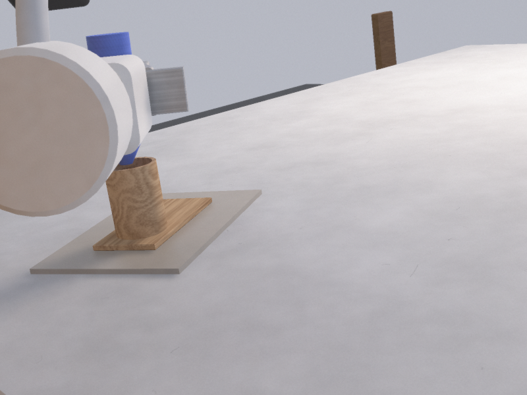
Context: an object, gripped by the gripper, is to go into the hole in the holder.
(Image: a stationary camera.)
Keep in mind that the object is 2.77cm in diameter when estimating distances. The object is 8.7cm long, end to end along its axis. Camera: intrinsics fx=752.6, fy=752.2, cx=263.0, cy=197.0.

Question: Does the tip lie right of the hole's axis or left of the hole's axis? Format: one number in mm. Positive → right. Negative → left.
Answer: -2.2
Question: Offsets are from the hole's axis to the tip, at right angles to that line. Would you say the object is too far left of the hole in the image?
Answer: Yes
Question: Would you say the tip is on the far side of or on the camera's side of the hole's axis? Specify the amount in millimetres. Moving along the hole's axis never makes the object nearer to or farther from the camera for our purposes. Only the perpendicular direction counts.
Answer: Unclear from this view: probably between 9.0 mm to the camera's side and 5.0 mm to the far side. I'd look again from closer, or from another side.
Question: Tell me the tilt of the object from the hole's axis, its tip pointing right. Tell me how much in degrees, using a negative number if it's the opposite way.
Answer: -2
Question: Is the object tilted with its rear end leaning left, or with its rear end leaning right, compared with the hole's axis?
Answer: right
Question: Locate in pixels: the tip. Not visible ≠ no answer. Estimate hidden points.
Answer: [126, 163]
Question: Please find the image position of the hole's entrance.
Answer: [129, 163]
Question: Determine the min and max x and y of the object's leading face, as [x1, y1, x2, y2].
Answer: [119, 162, 132, 165]
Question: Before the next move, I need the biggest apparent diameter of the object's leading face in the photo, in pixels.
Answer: 13
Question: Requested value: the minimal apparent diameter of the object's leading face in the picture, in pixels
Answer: 2
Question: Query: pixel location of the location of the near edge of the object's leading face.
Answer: [126, 164]
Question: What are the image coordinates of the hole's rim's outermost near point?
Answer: [130, 168]
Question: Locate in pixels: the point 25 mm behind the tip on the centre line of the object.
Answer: [120, 127]
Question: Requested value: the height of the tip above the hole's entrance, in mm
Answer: 1.2
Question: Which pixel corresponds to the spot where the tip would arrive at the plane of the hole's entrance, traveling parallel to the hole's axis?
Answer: [126, 165]
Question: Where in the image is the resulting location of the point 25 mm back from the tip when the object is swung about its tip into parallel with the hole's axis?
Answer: [119, 127]
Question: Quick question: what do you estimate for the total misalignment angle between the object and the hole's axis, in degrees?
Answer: 2
